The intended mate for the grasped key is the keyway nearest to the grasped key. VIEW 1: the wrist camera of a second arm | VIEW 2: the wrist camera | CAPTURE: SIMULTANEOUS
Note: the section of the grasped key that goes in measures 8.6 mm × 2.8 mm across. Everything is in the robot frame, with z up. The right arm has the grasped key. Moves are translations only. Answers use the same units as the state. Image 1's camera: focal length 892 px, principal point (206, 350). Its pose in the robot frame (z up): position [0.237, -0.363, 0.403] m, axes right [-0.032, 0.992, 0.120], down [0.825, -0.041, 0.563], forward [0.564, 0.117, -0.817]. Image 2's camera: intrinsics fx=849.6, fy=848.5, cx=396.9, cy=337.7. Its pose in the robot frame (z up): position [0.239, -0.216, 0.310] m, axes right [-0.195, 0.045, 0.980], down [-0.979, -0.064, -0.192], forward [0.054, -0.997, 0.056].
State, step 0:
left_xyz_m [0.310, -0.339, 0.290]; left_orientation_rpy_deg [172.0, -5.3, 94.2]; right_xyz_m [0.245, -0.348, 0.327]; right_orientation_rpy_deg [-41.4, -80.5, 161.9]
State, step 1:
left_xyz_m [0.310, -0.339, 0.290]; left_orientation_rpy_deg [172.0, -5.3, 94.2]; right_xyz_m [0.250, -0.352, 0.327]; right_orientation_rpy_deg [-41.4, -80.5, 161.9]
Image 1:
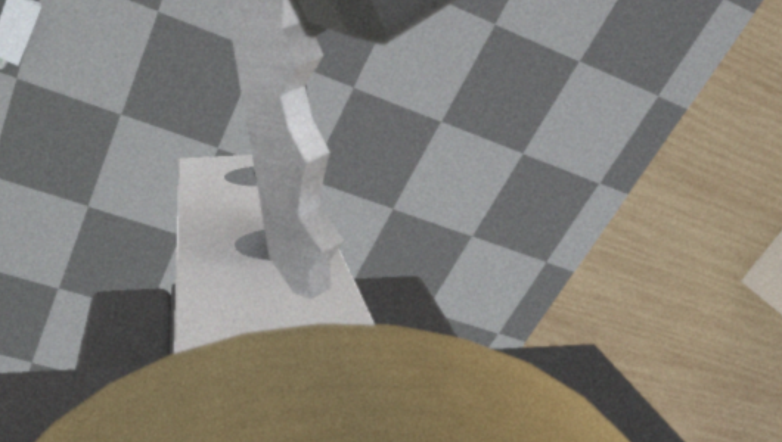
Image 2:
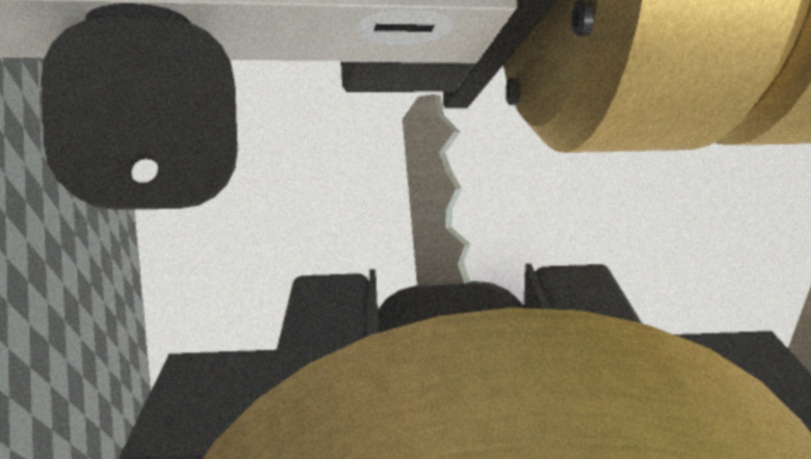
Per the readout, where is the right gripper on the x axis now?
0.250 m
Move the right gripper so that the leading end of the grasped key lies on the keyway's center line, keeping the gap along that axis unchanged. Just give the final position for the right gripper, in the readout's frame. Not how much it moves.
[0.250, -0.350, 0.323]
